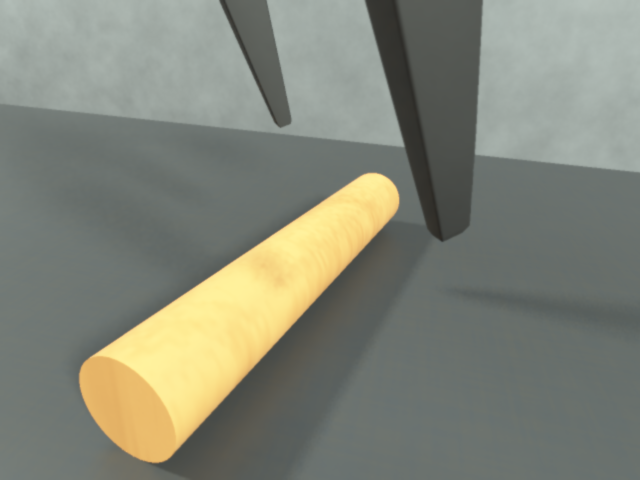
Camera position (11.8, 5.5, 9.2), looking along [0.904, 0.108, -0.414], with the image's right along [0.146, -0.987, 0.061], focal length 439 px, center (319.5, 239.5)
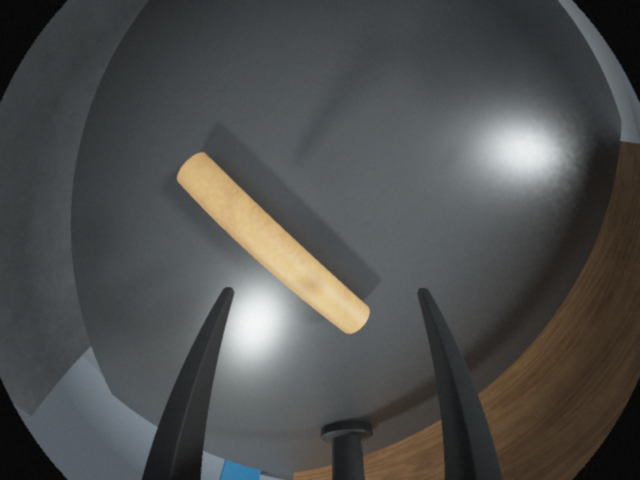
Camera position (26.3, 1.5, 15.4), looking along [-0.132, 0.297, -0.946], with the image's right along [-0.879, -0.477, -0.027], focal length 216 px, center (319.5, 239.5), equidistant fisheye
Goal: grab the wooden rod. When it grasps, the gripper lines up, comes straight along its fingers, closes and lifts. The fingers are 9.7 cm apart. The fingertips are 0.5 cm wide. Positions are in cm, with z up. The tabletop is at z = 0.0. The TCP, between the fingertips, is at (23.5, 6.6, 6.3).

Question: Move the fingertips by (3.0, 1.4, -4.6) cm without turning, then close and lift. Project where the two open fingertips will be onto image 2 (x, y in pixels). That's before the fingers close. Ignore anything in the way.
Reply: (217, 252) and (348, 253)

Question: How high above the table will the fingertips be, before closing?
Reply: 1.7 cm

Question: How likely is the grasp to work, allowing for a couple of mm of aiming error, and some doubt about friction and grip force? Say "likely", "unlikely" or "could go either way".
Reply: unlikely

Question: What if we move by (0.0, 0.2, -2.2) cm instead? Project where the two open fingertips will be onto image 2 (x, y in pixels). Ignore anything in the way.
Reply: (245, 273) and (403, 274)

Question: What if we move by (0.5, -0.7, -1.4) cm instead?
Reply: (239, 263) and (411, 264)
